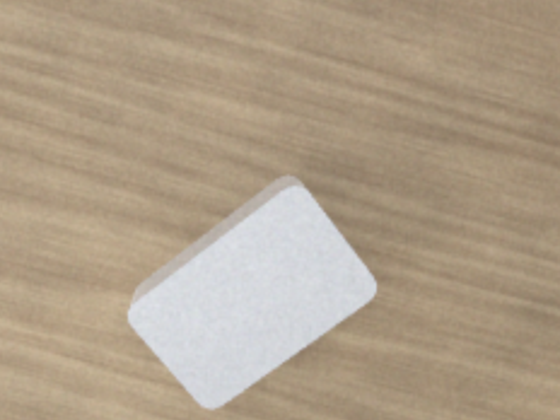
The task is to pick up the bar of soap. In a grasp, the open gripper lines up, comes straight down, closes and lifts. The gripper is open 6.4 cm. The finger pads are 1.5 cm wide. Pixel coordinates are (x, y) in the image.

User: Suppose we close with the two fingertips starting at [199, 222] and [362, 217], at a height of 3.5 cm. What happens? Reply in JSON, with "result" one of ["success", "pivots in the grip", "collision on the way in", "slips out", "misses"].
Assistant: {"result": "misses"}
